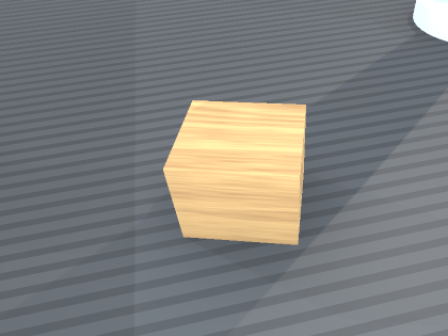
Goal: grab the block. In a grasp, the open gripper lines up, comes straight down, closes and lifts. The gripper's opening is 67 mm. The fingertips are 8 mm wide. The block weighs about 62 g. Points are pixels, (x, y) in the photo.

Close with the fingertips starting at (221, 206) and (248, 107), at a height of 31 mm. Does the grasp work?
Yes
